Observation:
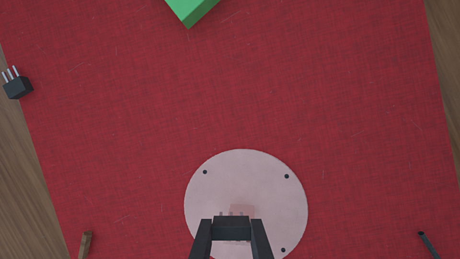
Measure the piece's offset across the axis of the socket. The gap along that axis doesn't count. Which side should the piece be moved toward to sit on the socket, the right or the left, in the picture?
right
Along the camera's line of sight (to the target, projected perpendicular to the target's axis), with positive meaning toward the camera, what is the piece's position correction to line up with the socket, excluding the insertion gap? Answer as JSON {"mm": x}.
{"mm": -23}
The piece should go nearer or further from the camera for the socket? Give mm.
Further, 23 mm.
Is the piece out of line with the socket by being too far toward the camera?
Yes
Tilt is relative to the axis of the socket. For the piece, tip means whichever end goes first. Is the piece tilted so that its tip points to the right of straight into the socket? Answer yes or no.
no
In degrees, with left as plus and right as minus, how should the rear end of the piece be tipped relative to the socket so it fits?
+5°
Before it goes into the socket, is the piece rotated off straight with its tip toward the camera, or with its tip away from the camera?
It's rotated with its tip away from the camera.
